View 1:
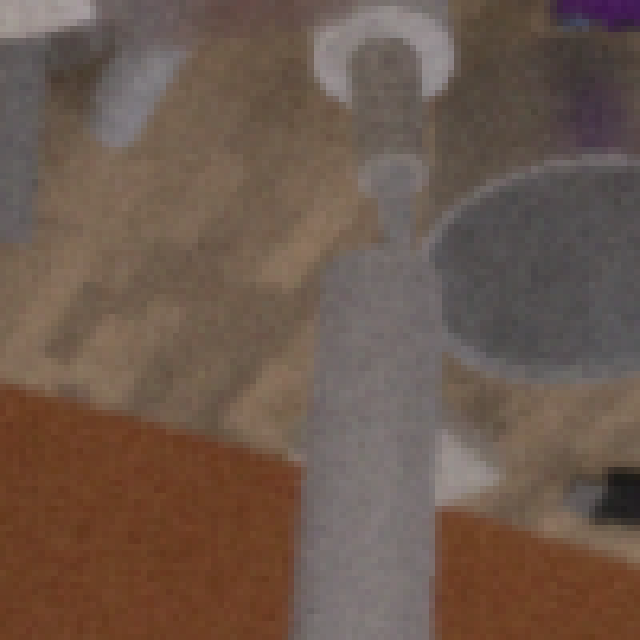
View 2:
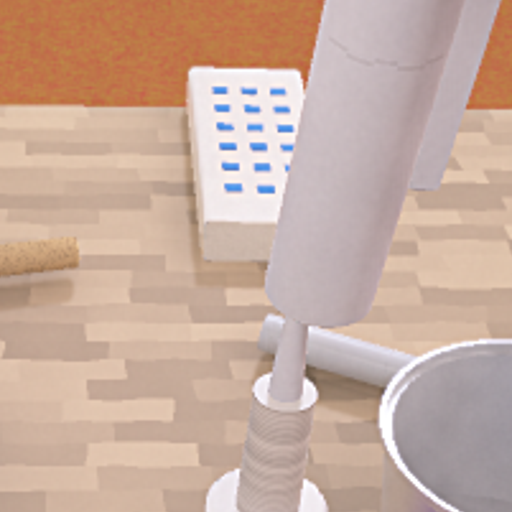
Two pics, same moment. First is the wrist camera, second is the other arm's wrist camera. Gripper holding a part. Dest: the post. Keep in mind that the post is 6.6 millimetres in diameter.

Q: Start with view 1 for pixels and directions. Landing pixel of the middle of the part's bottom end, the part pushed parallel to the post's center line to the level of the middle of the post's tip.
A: (381, 267)
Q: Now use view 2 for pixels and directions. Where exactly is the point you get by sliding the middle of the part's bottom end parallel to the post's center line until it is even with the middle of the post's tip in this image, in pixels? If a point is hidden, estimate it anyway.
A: (315, 310)
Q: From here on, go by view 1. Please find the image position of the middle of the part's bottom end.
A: (382, 283)
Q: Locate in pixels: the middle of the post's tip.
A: (398, 261)
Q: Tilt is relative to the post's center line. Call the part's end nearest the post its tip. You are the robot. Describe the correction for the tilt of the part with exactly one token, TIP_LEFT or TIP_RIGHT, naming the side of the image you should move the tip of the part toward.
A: TIP_LEFT
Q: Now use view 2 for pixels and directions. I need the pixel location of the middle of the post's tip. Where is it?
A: (299, 305)
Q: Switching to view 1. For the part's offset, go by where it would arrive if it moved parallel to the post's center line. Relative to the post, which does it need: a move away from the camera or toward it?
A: toward
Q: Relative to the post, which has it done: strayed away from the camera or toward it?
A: away
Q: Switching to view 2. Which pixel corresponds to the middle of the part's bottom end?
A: (318, 294)
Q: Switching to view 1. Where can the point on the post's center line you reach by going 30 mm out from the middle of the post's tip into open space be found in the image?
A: (422, 590)
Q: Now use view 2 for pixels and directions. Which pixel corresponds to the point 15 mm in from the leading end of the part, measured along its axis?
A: (358, 140)
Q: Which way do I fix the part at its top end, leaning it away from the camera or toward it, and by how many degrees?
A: Away from the camera, 4°
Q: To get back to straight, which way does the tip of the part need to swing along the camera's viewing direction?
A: Toward the camera
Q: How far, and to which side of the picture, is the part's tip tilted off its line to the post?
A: 4° to the left
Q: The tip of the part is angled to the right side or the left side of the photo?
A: It is angled to the left side.
